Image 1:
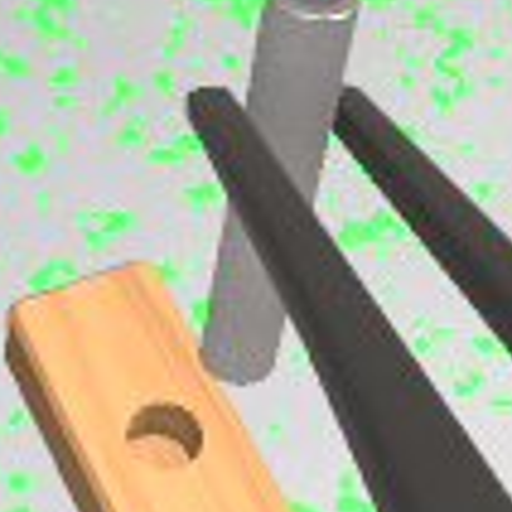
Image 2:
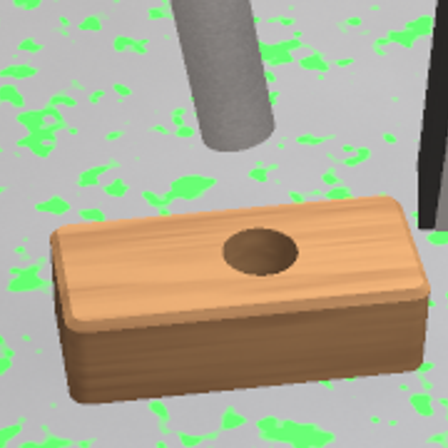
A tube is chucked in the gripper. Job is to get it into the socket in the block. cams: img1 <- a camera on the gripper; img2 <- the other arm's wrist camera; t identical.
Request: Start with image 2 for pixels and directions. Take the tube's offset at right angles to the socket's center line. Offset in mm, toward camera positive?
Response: -10.0 mm

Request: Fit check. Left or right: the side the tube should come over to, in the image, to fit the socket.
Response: Right

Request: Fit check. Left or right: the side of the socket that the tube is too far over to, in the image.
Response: Left

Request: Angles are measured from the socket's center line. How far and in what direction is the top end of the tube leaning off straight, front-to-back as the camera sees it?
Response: 2.7° away from the camera

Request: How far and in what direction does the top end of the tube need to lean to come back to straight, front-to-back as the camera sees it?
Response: 2.7° toward the camera

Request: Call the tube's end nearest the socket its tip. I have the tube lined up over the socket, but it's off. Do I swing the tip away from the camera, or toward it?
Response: Away from the camera.

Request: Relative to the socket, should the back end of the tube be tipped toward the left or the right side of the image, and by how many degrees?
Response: Toward the right side, 11.6 degrees

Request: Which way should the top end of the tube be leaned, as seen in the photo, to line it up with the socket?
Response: Right
